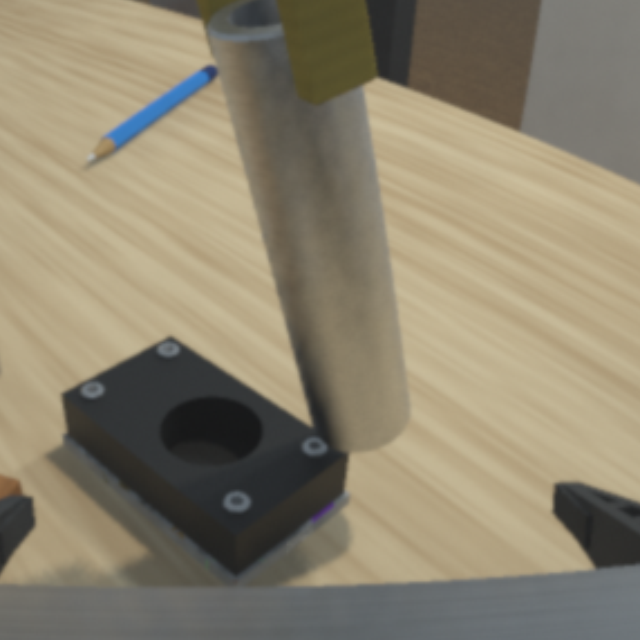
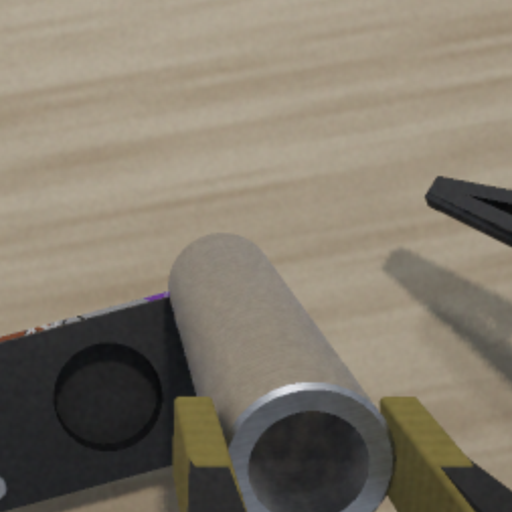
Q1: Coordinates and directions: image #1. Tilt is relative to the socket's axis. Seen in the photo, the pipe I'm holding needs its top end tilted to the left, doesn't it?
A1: No

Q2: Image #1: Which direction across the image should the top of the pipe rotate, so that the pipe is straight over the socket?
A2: Right

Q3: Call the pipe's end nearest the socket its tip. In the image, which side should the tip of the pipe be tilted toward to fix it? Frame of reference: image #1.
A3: Left

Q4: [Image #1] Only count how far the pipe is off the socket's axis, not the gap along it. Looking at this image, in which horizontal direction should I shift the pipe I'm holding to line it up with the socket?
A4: To the left.

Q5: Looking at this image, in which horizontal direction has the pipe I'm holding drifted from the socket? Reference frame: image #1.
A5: To the right.

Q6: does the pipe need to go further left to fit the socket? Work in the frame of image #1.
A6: yes

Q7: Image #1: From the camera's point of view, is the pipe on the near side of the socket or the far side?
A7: The near side.

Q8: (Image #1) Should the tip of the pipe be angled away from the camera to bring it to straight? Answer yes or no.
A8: no
